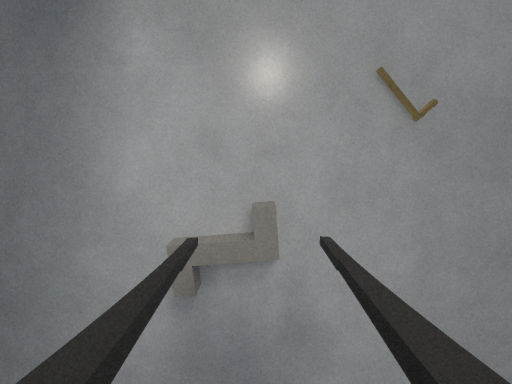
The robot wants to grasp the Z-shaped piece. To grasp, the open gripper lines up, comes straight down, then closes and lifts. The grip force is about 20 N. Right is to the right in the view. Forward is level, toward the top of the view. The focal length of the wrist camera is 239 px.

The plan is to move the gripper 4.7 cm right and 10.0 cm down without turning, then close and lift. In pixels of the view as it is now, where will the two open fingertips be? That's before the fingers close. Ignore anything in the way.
(266, 206) and (340, 205)

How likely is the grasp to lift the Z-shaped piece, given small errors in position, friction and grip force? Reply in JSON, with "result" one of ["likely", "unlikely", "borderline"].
{"result": "unlikely"}

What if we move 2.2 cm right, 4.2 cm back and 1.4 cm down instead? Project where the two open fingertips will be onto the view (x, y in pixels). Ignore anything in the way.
(235, 290) and (342, 289)

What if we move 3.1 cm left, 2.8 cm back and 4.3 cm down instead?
(175, 254) and (267, 253)
